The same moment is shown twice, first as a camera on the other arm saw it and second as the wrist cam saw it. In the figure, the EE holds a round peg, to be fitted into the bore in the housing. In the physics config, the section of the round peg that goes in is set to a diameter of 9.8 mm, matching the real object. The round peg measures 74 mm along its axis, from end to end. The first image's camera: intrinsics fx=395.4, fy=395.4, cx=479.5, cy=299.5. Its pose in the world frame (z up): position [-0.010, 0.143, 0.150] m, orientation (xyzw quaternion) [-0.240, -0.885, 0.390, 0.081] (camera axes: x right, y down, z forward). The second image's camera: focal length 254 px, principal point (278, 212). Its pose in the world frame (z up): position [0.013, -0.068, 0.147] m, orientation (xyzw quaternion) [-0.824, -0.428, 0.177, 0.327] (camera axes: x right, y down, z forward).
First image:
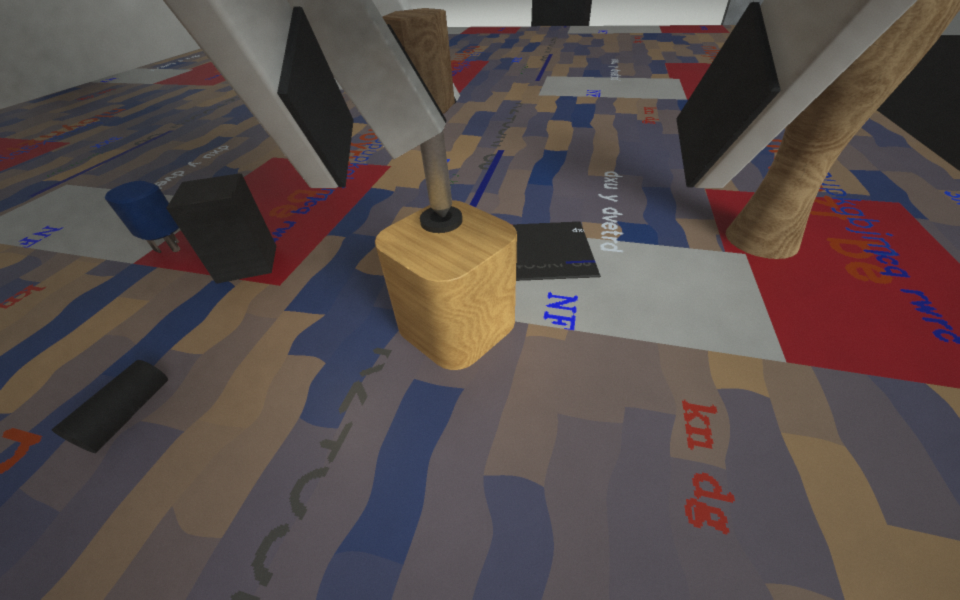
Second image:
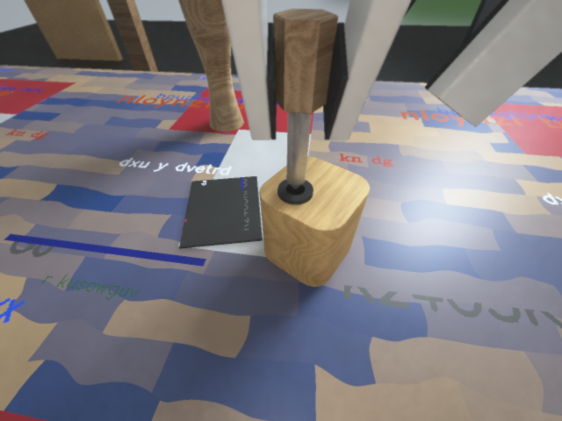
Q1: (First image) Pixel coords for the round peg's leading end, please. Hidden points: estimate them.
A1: (442, 215)
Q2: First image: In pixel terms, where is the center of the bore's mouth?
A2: (440, 216)
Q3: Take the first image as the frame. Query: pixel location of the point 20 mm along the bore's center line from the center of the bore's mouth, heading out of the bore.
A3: (435, 173)
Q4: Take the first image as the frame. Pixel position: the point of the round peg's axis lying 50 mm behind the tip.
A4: (425, 94)
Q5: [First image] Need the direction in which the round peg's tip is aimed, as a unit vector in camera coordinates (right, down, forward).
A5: [0.06, 0.73, 0.68]
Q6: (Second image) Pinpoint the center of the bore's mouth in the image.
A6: (295, 188)
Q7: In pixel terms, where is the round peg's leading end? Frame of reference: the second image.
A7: (295, 187)
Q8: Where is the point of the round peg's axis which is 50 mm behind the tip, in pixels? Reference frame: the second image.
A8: (300, 91)
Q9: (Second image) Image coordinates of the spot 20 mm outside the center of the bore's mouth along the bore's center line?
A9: (297, 157)
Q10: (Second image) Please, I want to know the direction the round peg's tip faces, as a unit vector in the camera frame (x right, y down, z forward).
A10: [0.01, 0.68, 0.74]
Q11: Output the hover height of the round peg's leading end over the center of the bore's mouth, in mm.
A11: 0 mm
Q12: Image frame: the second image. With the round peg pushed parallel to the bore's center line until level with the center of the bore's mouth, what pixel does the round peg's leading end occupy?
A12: (295, 187)
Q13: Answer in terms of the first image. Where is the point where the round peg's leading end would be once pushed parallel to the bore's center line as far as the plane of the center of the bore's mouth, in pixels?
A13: (442, 216)
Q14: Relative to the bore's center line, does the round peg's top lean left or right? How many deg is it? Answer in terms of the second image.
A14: 0°
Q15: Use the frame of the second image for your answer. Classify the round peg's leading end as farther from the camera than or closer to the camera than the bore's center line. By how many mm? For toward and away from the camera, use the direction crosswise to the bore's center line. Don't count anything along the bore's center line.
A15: farther, 1 mm
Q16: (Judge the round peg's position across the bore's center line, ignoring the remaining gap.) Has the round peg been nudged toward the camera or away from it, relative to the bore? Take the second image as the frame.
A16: Away from it
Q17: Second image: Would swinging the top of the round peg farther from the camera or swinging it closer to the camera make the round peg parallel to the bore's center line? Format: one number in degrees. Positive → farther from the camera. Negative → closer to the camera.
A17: 1
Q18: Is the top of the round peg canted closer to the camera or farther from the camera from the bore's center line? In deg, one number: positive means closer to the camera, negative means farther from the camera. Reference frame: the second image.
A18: 1
